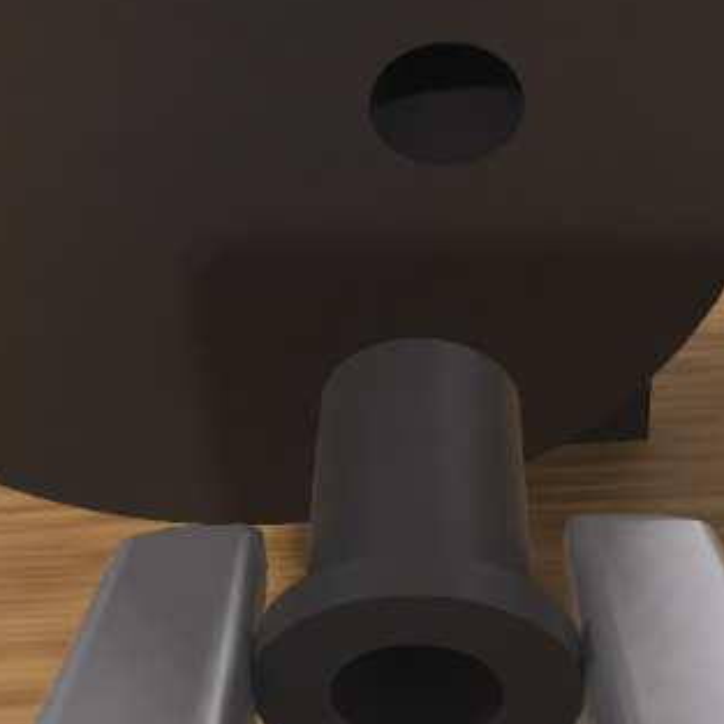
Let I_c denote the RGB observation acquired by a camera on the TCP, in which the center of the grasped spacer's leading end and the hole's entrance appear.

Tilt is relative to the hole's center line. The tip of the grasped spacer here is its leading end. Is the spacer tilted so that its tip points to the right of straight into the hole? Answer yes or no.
yes
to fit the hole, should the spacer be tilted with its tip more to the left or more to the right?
left
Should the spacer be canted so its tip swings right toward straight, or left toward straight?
Left
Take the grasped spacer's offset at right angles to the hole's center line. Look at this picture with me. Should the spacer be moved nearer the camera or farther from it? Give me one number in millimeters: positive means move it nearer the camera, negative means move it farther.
+0.8 mm
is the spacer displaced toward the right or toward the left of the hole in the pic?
toward the left
